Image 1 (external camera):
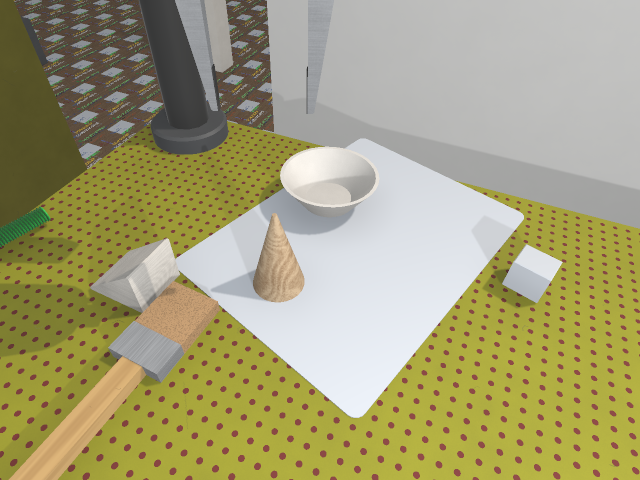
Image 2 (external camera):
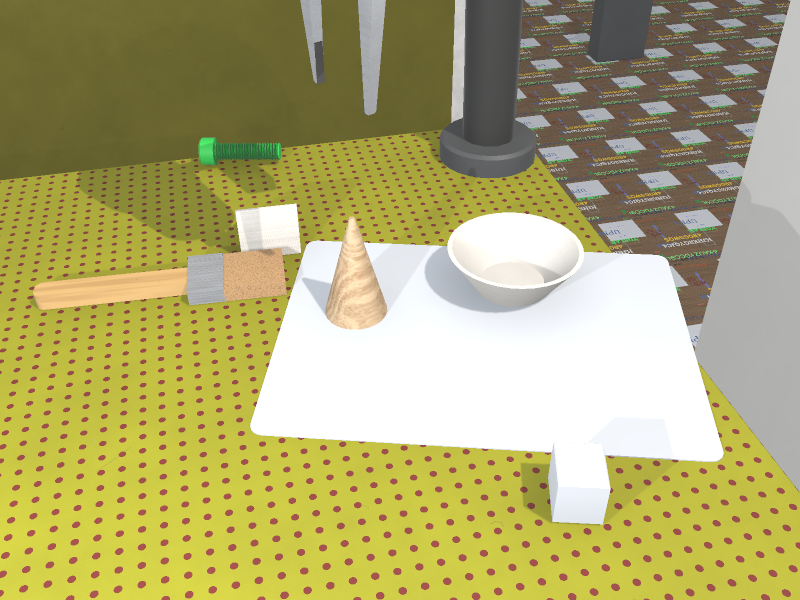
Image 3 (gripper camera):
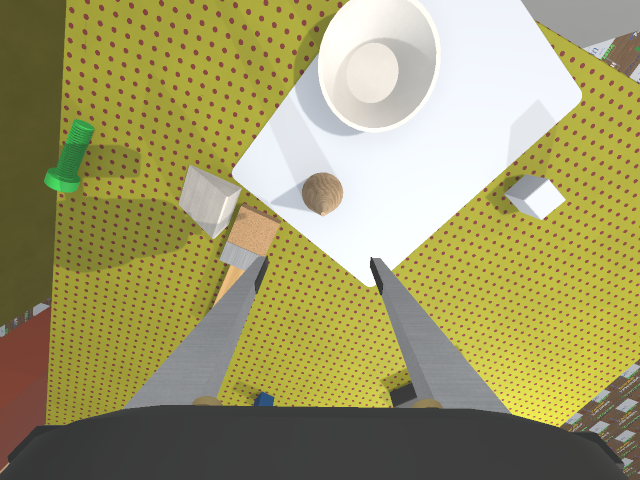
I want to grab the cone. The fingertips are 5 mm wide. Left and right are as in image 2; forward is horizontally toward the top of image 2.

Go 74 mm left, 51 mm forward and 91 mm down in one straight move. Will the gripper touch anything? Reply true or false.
false
